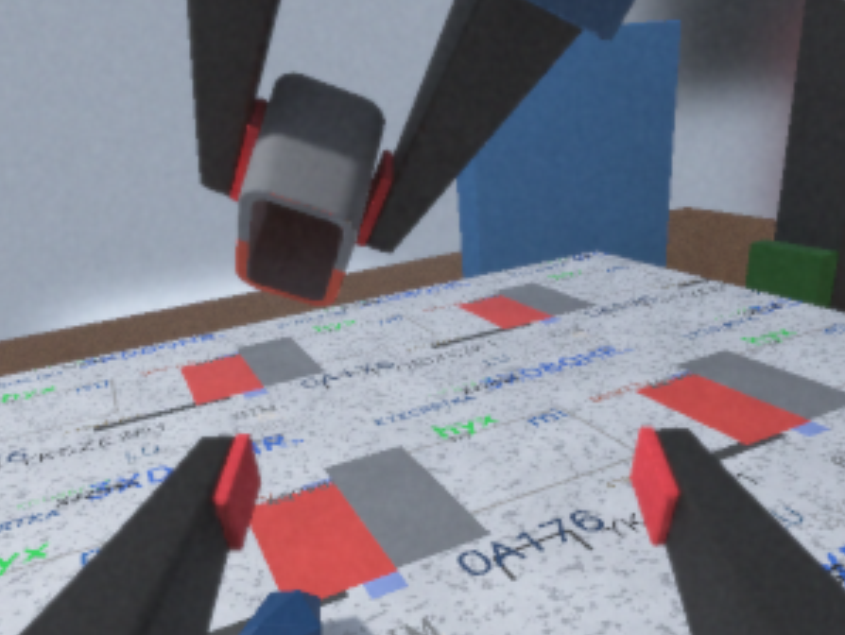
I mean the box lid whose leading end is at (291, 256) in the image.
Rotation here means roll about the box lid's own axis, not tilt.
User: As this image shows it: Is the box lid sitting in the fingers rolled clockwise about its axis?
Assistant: no

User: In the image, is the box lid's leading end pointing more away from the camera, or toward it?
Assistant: toward

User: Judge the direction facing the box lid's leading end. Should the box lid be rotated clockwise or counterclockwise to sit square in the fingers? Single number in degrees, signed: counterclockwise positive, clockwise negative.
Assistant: -6
